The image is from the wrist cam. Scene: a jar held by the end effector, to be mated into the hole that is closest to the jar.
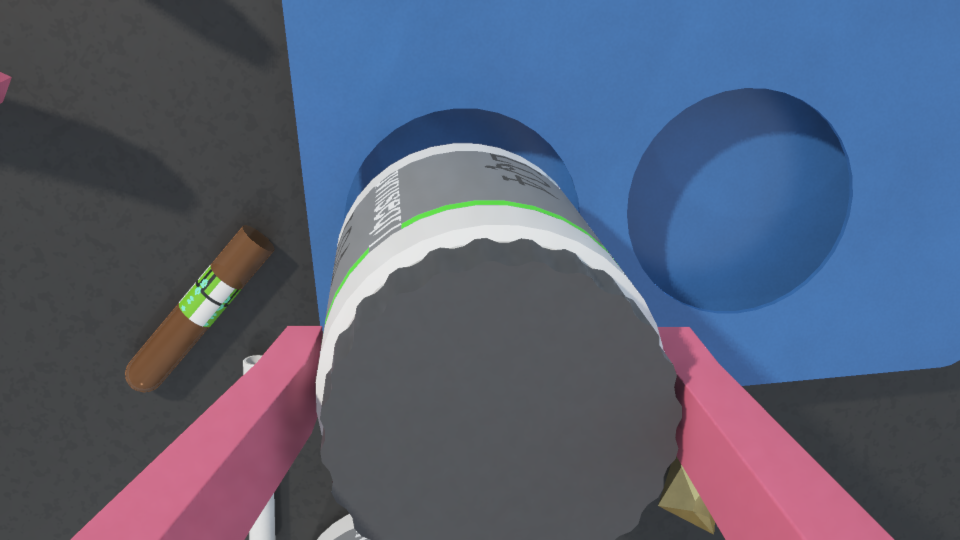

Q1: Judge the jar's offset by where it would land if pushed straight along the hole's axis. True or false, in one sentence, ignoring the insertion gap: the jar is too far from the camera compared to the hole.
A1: True, it is too far from the camera.

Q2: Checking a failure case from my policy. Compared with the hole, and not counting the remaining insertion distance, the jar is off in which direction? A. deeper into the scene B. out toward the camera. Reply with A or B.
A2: A

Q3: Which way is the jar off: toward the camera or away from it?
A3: Away from the camera, 3.2 mm.

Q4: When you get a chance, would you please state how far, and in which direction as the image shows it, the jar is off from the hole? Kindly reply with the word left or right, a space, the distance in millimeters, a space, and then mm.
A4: left 3.0 mm

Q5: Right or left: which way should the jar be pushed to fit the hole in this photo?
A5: It should be pushed to the right.
